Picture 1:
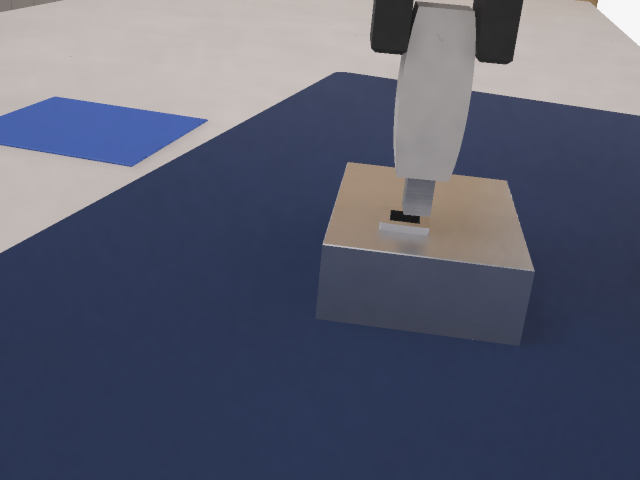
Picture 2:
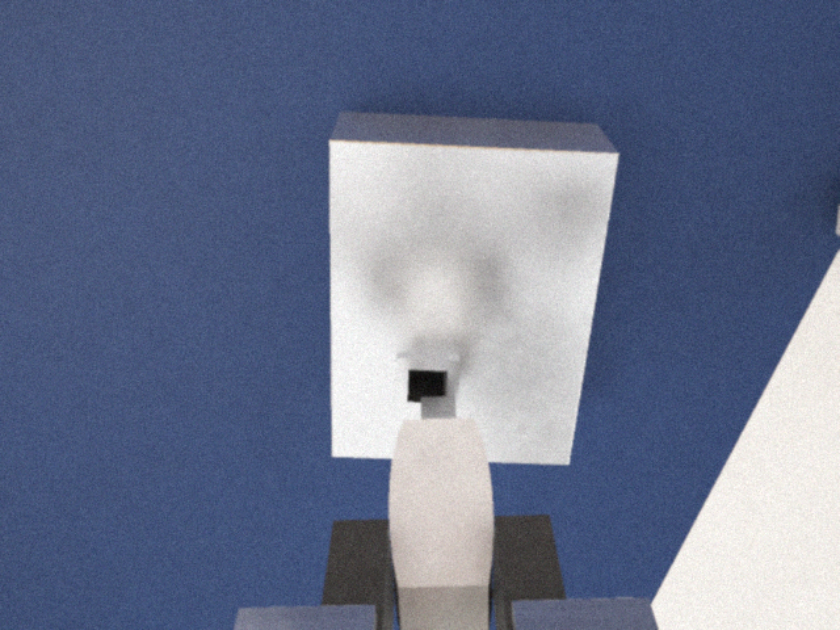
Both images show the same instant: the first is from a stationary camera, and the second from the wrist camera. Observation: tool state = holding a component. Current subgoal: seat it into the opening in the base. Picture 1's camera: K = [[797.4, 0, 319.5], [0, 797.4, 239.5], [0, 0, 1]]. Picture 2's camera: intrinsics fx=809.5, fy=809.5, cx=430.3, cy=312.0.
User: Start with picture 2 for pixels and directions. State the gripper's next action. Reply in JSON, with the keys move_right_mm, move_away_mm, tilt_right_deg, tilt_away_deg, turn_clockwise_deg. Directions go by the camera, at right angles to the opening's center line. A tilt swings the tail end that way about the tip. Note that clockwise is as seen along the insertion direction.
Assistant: {"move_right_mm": -2.4, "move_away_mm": -4.0, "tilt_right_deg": 0, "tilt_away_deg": 0, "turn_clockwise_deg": 4}
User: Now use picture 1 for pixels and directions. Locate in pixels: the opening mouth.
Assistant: (405,216)
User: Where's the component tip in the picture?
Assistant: (415,211)
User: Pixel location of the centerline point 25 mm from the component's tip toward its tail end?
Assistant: (427,125)
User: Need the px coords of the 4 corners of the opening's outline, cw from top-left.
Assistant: (391,209), (419,213), (419,223), (390,220)
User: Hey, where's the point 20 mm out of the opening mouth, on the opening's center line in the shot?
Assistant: (414,150)
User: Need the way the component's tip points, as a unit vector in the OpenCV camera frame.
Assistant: [-0.08, 0.92, 0.39]
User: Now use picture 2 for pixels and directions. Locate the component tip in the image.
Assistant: (438,410)
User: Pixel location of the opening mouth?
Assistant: (427,386)
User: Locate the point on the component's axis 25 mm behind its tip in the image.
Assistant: (440,483)
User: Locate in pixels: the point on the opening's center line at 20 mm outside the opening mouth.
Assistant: (427,440)
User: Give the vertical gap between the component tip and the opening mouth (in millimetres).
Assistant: 3.5 mm
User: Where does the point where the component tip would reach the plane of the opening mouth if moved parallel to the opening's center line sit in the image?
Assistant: (438,401)
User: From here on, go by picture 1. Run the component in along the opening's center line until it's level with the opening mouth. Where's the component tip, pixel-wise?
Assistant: (414,222)
